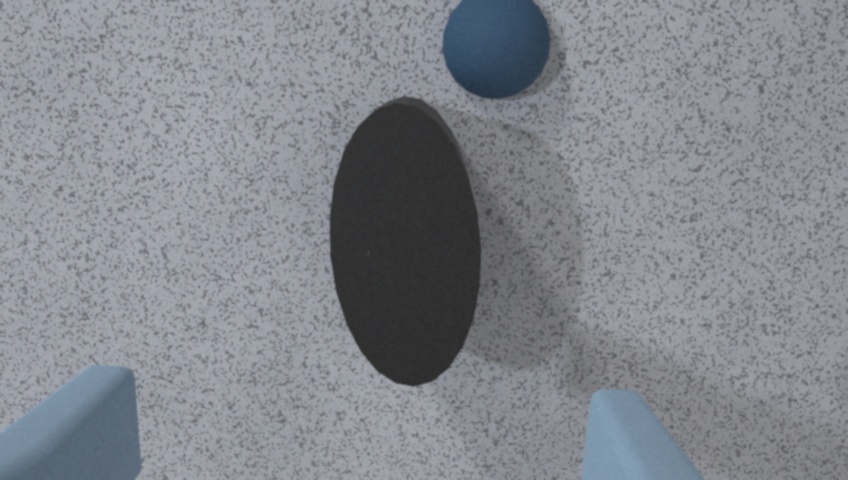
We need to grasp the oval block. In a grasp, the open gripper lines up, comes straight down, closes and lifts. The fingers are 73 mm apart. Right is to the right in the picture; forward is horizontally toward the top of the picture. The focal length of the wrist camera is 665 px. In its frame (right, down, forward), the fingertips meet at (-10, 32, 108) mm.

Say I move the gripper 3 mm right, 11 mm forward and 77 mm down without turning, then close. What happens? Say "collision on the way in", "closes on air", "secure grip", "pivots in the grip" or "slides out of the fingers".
secure grip
